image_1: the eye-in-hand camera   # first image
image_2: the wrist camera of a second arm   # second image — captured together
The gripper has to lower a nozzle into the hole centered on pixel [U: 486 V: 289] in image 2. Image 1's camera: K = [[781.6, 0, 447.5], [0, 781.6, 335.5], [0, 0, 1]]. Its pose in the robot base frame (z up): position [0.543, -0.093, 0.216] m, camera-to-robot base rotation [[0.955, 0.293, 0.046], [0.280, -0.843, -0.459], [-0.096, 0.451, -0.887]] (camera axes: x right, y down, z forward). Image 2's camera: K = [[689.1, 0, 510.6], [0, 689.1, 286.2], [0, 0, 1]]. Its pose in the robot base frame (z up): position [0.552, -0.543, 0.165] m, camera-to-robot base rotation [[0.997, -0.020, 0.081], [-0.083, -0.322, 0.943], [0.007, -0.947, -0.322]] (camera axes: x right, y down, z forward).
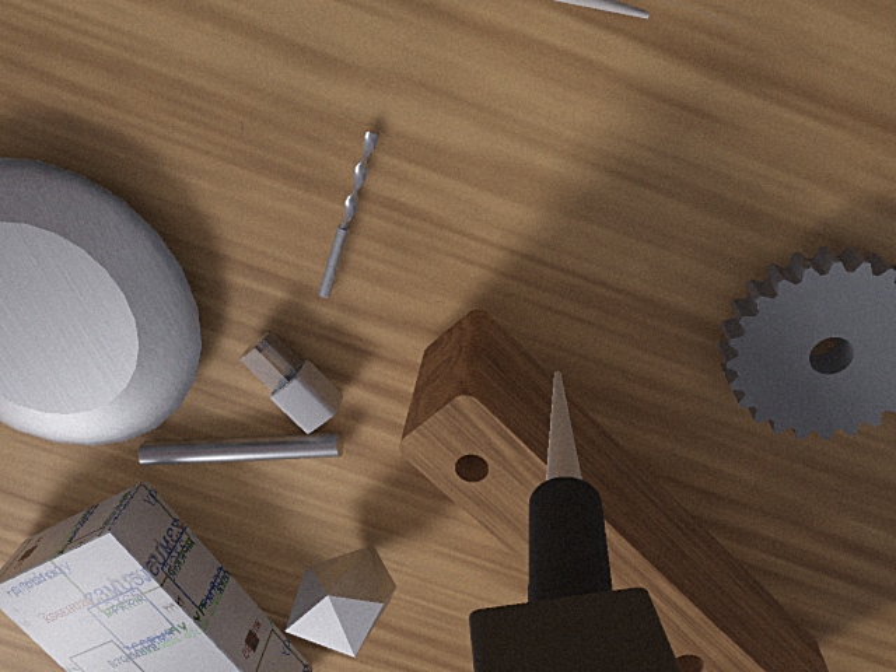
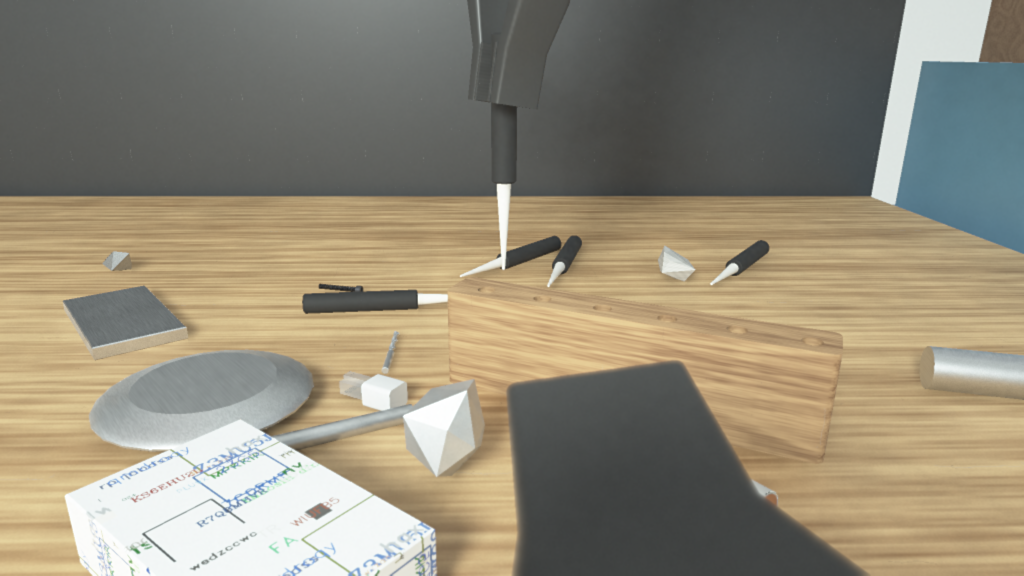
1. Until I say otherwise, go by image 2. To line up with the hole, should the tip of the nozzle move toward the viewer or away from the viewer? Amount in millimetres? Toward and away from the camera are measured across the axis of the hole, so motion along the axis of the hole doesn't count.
Toward, 34.6 mm

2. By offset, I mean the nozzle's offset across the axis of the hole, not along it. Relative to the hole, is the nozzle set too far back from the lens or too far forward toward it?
Too far back from the lens, 34.6 mm.
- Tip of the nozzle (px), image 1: (557, 373)
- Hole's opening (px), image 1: (471, 468)
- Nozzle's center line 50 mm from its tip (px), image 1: (565, 508)
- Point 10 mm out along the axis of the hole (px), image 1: (468, 492)
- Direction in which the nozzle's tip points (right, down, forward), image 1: [0.10, -0.45, 0.89]
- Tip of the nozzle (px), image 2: (503, 269)
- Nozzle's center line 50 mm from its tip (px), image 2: (503, 179)
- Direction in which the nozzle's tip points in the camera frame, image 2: [-0.01, 0.95, 0.32]
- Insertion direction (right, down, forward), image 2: [-0.01, 0.95, 0.32]
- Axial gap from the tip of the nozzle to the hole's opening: 0.1 mm
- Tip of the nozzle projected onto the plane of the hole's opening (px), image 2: (503, 269)
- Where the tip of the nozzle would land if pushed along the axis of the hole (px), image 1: (557, 373)
